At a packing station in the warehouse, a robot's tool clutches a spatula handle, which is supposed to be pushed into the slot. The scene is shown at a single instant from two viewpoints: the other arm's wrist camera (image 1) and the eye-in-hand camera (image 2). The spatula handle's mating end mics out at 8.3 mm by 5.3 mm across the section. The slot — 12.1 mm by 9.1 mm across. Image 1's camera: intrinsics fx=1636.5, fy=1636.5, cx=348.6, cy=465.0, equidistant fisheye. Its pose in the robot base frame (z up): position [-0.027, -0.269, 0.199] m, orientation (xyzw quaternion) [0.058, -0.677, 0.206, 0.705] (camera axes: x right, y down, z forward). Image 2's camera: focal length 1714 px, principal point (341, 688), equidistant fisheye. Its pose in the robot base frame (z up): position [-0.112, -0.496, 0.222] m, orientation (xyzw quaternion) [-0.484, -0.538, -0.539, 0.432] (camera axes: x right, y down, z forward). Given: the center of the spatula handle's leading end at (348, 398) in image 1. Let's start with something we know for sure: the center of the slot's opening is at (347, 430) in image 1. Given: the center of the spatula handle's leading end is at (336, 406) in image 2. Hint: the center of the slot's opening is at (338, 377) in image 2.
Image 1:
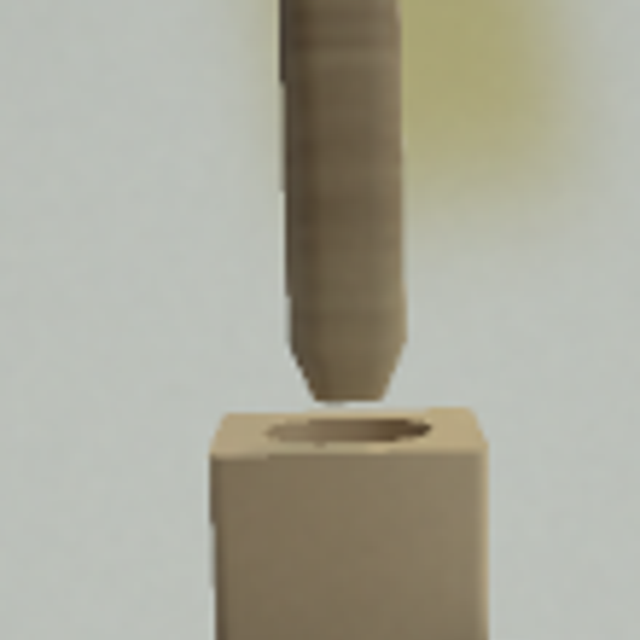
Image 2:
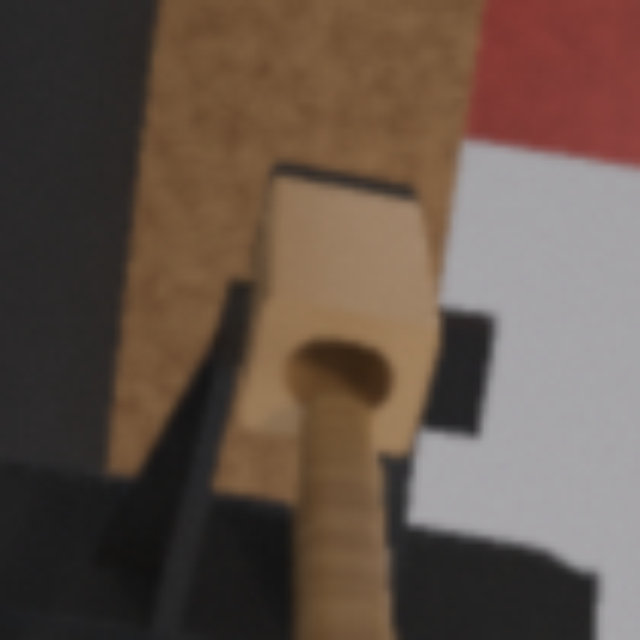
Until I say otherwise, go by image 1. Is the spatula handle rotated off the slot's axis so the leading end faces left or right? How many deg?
0°
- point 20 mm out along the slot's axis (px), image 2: (342, 472)
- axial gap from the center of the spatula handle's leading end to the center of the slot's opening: 2.7 mm
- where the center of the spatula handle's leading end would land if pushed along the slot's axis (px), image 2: (335, 395)
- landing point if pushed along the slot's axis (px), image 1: (349, 436)
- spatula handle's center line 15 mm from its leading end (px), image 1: (343, 183)
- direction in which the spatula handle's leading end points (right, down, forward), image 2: [-0.02, -0.61, 0.79]
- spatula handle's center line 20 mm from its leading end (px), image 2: (339, 505)
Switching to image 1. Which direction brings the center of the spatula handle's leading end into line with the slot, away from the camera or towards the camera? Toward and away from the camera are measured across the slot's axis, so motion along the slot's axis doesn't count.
away
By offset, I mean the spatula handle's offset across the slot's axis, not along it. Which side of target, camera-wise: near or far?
Near.
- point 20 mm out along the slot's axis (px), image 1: (341, 148)
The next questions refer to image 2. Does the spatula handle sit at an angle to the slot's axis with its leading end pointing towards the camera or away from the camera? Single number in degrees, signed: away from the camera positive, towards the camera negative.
0
